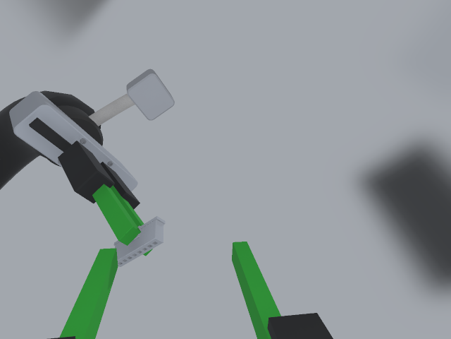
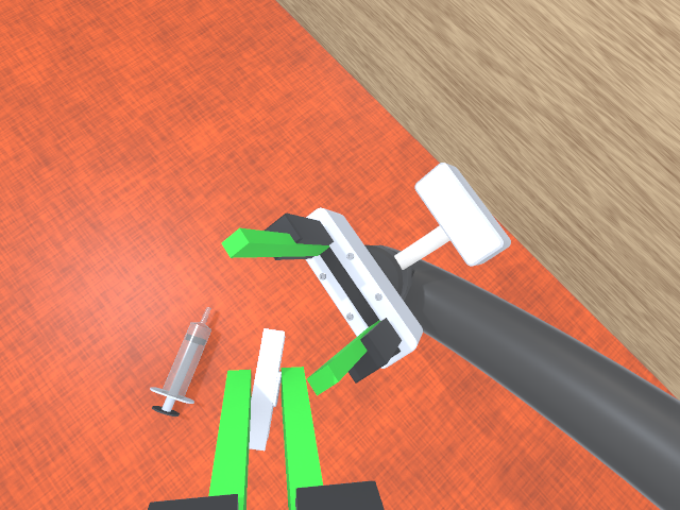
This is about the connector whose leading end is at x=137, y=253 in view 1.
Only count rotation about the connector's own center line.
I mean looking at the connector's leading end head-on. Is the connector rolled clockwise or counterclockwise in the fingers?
Counterclockwise
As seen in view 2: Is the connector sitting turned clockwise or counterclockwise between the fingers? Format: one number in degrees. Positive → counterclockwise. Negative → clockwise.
-11
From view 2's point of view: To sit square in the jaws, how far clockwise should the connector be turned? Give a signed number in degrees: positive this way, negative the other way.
-11
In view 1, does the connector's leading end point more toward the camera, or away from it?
Toward
